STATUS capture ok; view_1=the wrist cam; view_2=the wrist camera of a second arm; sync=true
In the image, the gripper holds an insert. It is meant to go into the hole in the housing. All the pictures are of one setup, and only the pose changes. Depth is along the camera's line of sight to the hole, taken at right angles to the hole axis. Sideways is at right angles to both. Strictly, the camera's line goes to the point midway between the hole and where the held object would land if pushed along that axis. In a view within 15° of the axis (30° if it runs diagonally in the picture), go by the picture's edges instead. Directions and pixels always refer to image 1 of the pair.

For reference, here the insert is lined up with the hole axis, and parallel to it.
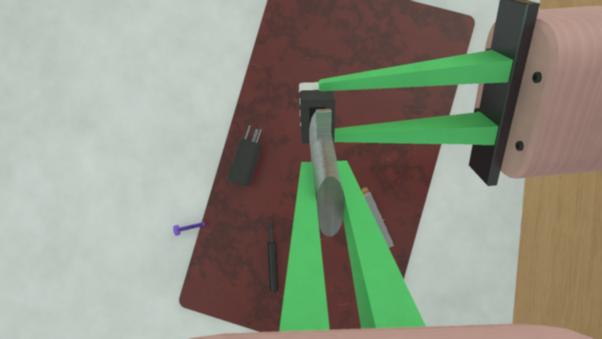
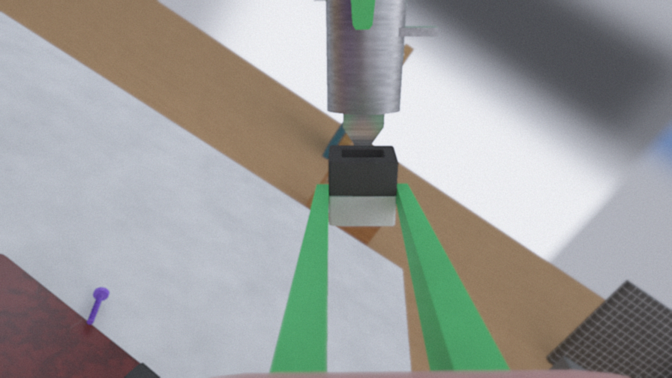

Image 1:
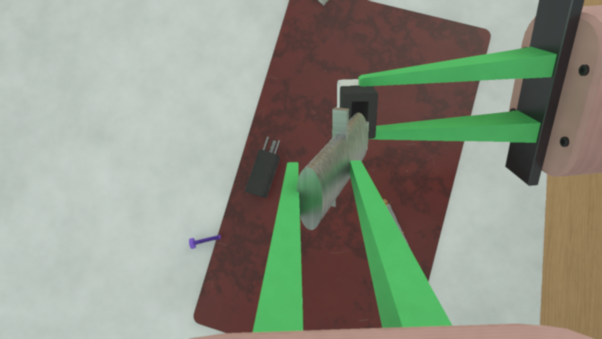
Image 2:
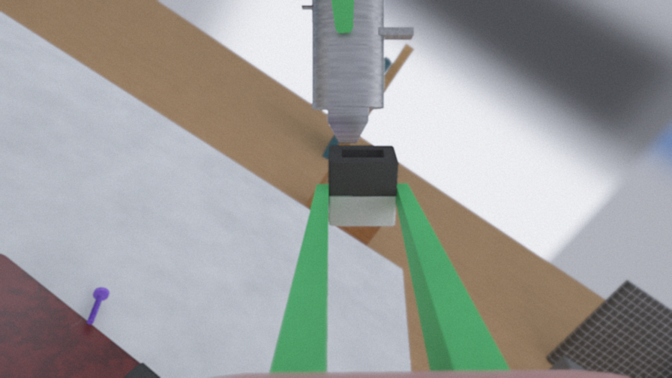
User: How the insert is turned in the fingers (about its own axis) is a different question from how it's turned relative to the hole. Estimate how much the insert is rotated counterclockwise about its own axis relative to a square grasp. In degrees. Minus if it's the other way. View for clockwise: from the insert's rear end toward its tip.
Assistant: 0

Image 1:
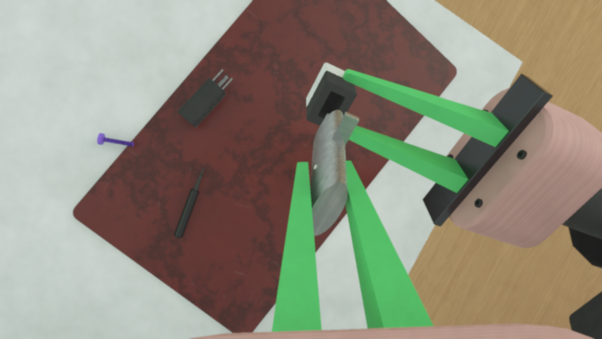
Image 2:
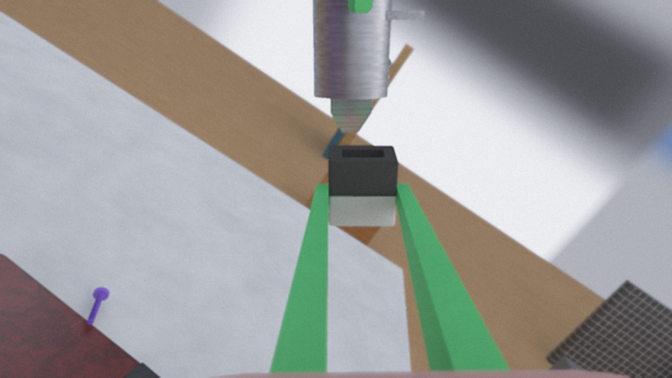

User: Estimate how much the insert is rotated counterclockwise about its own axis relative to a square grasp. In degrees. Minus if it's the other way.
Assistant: -25

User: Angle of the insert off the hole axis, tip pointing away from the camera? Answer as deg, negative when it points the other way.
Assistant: +2

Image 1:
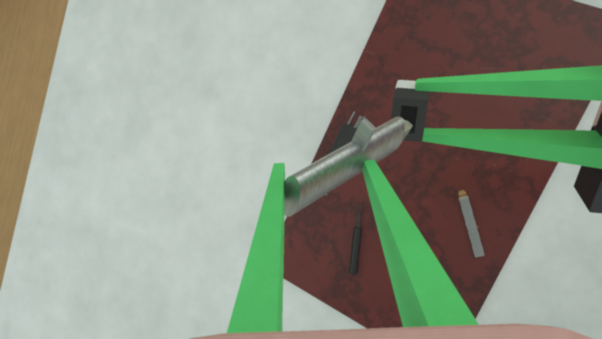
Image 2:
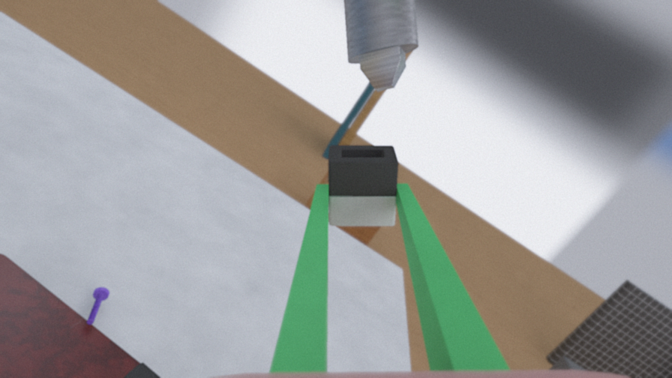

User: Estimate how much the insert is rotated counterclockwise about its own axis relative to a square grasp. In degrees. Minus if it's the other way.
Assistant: -20

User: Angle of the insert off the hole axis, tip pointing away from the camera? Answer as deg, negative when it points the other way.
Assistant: -5
